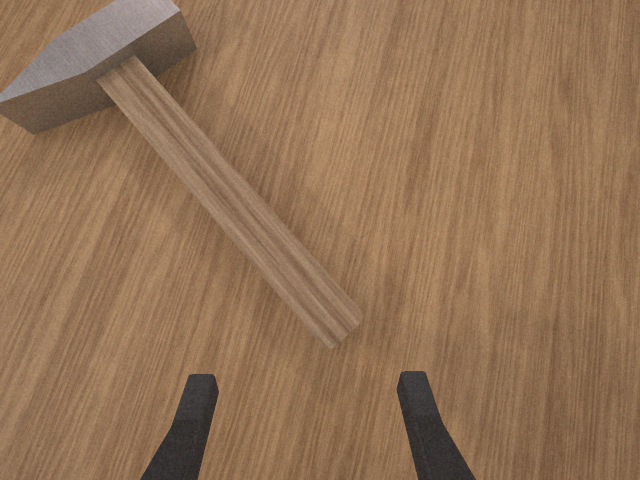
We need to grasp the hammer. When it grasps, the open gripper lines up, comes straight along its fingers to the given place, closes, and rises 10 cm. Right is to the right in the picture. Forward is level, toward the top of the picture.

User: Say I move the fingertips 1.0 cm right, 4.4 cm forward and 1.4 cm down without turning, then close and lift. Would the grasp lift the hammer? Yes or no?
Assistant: No
